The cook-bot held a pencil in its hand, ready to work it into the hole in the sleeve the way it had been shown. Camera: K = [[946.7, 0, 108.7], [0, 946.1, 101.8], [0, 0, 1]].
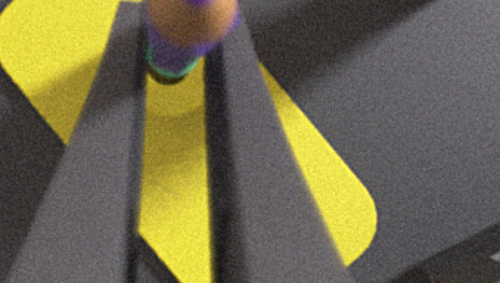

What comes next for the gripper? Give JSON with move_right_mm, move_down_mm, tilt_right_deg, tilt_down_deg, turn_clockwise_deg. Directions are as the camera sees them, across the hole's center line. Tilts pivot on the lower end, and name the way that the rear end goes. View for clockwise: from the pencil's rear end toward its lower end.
{"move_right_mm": 0.0, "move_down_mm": 0.2, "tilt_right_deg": 0, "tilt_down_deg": 0, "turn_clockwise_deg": 0}
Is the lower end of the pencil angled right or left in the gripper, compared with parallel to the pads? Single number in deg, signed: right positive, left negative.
0
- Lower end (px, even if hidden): (172,51)
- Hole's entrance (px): (168,63)
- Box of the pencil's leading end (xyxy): [153, 32, 192, 70]
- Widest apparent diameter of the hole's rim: 45 px
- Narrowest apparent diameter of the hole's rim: 45 px
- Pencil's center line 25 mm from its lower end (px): (176,42)
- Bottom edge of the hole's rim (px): (168,85)
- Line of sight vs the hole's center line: 2 degrees
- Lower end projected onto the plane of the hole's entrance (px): (168,62)
